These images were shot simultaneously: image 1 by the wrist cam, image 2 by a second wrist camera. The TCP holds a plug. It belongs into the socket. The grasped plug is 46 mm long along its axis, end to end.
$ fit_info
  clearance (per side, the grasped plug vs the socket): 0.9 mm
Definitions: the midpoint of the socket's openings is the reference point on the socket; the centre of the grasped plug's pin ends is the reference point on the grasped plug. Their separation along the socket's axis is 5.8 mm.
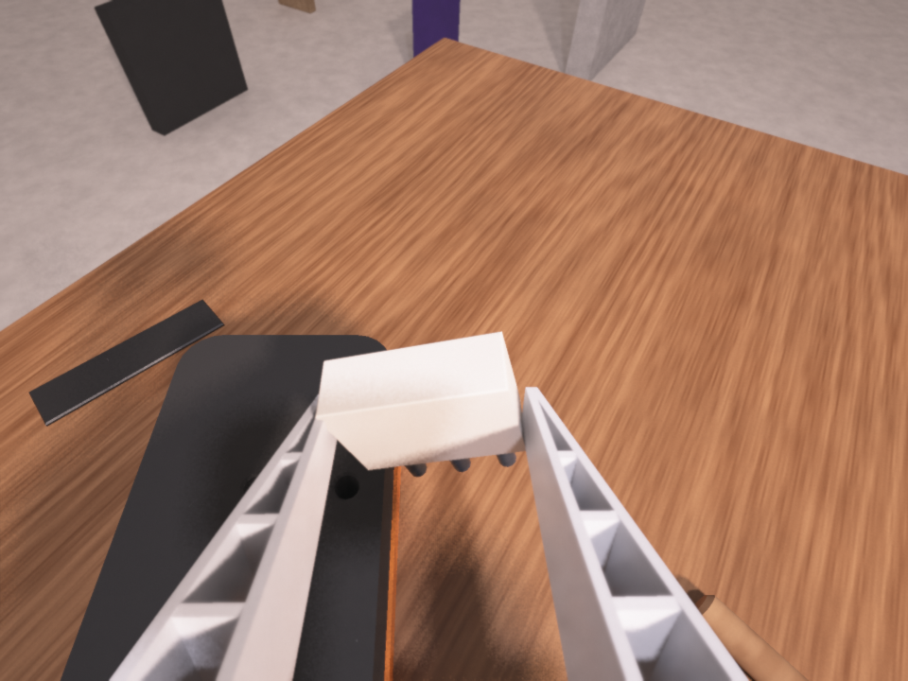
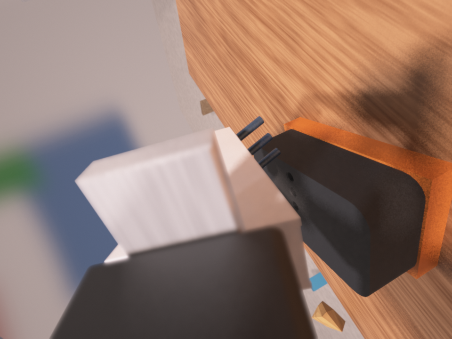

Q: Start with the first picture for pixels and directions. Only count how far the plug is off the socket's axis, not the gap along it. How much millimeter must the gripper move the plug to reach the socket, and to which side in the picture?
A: 42 mm to the left
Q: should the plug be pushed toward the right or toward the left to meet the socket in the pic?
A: toward the left
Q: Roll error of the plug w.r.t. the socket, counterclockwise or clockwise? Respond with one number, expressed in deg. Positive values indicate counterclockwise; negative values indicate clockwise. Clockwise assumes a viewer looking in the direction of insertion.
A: 0
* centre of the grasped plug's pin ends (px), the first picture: (462, 463)
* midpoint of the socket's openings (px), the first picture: (301, 486)
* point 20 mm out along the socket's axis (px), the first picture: (283, 455)
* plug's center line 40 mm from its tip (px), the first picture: (417, 389)
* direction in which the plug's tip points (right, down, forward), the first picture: [0.25, 0.56, 0.79]
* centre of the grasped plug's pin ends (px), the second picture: (270, 135)
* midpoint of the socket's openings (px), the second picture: (292, 192)
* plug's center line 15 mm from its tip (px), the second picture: (250, 151)
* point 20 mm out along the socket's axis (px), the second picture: (266, 205)
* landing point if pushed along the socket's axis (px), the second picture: (278, 132)
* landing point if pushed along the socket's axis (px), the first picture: (461, 472)
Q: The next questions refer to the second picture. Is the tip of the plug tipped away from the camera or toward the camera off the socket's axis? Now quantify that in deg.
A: toward, 8 deg
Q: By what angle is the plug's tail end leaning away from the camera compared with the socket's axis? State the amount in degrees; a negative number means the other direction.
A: 8
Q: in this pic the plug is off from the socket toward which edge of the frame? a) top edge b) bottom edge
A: a
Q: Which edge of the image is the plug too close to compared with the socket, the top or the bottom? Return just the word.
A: top
